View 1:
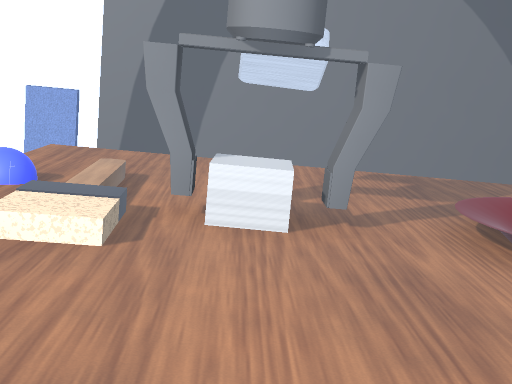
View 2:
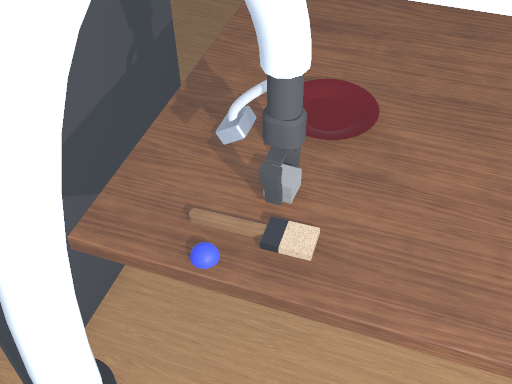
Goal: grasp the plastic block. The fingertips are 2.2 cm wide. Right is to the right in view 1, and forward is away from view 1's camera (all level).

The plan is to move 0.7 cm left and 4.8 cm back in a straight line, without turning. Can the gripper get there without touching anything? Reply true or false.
true
